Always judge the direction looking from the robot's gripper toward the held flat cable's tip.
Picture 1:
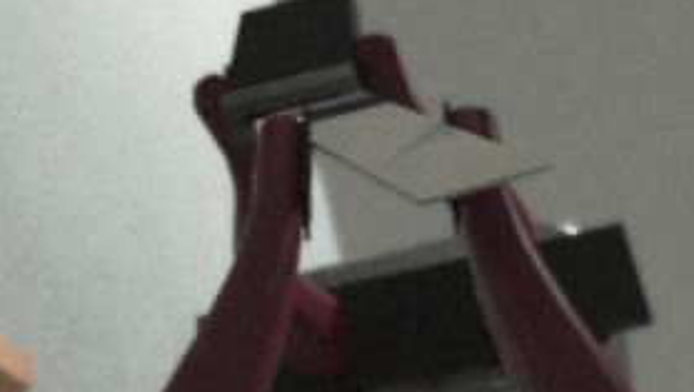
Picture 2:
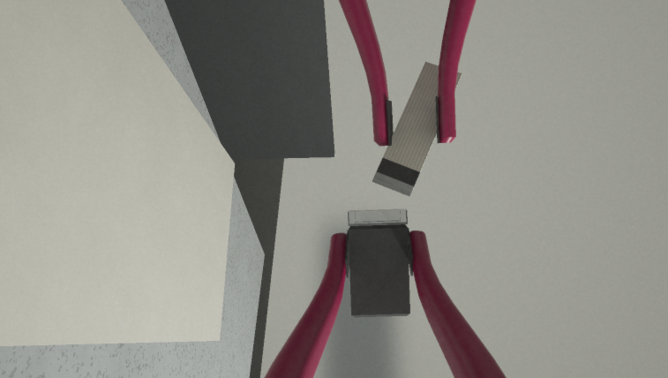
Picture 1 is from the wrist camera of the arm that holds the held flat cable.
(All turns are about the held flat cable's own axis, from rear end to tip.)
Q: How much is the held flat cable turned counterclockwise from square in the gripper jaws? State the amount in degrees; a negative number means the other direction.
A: +7
